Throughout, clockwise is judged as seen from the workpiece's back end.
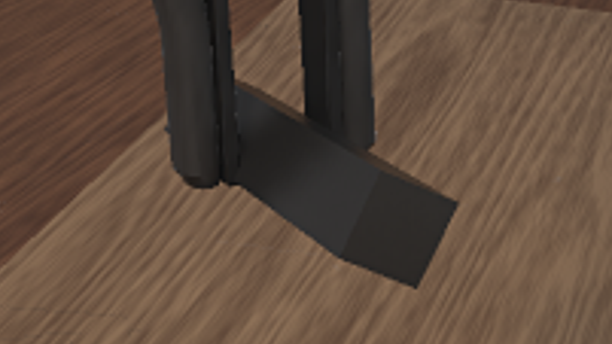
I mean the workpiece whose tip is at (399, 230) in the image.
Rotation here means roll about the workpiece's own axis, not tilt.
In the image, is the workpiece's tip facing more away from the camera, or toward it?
Toward
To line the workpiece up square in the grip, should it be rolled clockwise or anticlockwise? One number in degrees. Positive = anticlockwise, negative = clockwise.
-30
